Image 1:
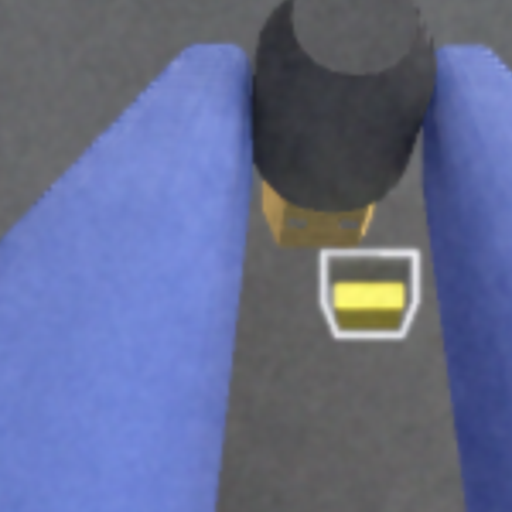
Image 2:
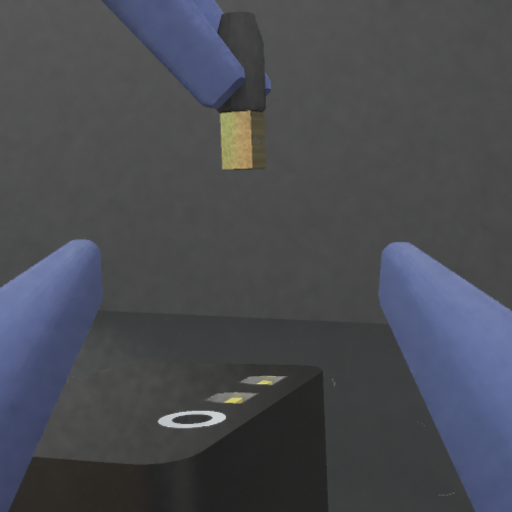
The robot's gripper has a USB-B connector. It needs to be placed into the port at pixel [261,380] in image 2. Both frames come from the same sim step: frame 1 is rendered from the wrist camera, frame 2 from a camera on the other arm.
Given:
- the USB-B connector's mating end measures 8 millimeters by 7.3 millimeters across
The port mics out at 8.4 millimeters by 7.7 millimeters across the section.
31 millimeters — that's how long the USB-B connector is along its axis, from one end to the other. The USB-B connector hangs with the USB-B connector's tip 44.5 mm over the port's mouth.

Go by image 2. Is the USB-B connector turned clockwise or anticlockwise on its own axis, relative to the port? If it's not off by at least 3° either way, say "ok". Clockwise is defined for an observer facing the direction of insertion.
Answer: ok
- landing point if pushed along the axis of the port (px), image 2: (253, 375)

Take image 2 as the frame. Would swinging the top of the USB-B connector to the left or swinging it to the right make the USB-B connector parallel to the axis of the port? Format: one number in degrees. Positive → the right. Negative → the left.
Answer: -1
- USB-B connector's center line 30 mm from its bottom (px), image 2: (237, 21)
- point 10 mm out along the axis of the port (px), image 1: (372, 268)
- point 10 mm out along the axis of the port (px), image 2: (259, 333)

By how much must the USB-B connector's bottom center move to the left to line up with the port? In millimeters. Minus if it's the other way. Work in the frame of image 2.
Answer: -2

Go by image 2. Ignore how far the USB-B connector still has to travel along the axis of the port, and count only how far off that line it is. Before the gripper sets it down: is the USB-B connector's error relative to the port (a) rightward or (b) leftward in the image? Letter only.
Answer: b
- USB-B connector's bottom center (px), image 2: (243, 169)
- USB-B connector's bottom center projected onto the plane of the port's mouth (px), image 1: (319, 331)

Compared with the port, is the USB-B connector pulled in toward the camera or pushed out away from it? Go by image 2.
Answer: Pushed out

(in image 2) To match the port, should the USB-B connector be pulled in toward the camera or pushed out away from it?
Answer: Pulled in

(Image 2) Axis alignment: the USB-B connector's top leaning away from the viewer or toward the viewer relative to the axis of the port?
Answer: toward
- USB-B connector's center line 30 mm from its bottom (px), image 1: (353, 28)
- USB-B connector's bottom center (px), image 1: (317, 200)
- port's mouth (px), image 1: (369, 293)

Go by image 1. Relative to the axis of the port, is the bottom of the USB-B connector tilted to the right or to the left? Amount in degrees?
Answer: left, 4°

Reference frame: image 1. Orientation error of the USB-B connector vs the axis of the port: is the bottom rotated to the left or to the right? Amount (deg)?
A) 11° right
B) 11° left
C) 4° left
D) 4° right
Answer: C

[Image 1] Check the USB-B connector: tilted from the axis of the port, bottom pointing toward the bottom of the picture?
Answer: yes
